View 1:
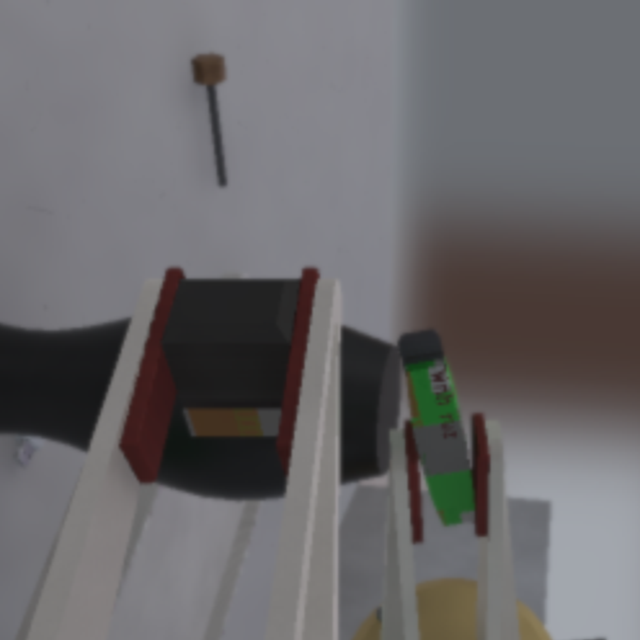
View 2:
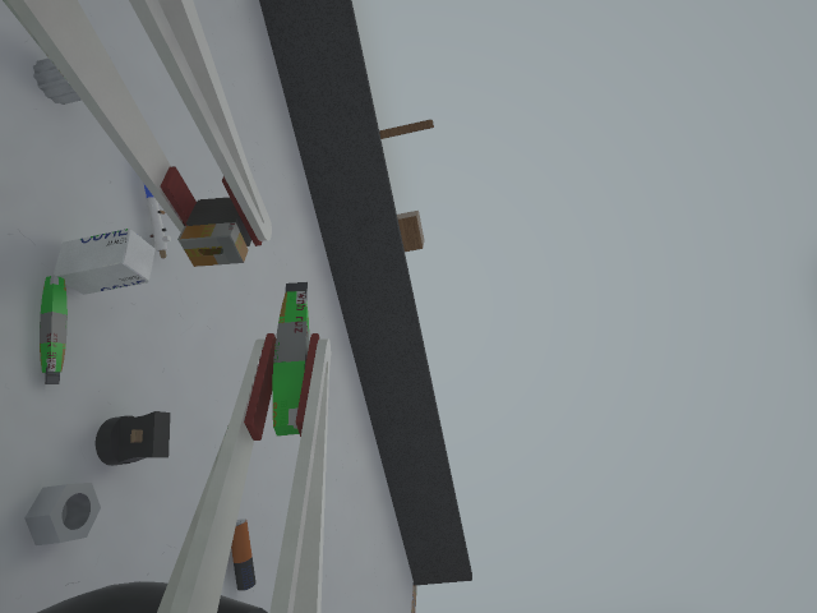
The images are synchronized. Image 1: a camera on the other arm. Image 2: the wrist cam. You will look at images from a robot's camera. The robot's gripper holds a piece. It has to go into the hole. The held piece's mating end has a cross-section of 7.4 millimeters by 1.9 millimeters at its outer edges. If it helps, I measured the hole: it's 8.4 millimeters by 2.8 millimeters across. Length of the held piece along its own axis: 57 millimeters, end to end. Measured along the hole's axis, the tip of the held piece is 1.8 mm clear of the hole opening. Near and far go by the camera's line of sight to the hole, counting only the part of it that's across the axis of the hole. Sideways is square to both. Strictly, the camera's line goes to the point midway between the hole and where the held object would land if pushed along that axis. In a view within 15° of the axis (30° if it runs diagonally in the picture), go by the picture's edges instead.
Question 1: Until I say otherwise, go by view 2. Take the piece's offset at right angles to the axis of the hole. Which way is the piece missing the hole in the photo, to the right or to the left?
It's missing it to the right.
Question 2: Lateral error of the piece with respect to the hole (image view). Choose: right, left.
Right
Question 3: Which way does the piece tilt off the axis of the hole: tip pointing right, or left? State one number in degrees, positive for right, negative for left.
-5
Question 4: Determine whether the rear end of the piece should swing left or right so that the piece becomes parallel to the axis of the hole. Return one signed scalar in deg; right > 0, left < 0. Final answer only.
-5
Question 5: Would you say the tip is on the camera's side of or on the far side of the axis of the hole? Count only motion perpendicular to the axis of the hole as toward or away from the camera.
Far side
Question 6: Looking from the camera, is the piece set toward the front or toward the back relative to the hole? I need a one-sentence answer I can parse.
It is set toward the back.
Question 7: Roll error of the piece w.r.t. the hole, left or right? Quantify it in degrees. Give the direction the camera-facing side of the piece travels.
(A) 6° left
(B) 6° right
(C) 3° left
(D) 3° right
B
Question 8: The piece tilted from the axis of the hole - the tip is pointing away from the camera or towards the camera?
Away
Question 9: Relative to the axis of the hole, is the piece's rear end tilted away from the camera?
No
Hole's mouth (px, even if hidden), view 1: (256, 404)
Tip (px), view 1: (418, 335)
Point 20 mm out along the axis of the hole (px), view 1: (273, 475)
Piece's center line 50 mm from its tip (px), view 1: (454, 496)
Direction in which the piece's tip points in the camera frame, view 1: [-0.12, -0.74, -0.66]
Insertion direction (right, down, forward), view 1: [0.00, -0.74, -0.68]
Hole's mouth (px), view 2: (211, 252)
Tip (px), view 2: (297, 284)
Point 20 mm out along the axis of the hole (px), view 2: (192, 296)
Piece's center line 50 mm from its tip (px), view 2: (288, 408)
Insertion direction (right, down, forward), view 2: [0.00, -0.74, 0.67]
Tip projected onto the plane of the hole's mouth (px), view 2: (297, 280)
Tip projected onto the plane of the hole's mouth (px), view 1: (417, 328)
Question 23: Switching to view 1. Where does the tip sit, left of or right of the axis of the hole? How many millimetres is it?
Right, 28 mm
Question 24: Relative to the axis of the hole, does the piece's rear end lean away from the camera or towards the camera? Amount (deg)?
Towards, 2°
